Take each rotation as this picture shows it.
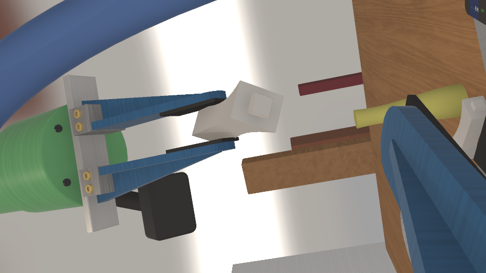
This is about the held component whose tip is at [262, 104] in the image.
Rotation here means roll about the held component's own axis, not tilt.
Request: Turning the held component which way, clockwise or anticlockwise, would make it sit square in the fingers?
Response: Anticlockwise
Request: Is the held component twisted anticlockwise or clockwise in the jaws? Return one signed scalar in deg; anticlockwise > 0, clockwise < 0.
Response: -25
